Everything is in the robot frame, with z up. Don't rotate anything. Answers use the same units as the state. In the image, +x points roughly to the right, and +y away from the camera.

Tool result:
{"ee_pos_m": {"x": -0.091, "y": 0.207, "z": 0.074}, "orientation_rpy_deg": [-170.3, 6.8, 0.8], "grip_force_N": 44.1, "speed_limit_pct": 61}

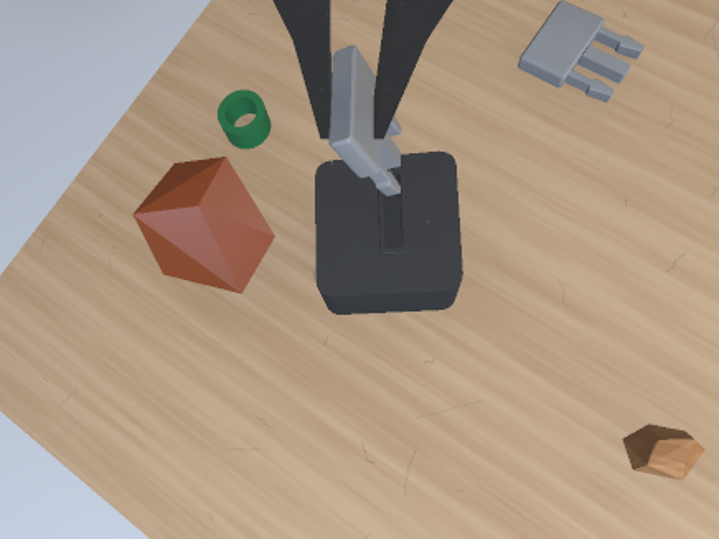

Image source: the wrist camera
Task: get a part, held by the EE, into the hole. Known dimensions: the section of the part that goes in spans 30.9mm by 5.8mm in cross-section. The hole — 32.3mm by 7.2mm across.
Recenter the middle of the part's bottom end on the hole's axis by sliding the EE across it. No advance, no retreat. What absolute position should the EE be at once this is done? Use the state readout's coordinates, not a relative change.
{"x": -0.091, "y": 0.194, "z": 0.074}
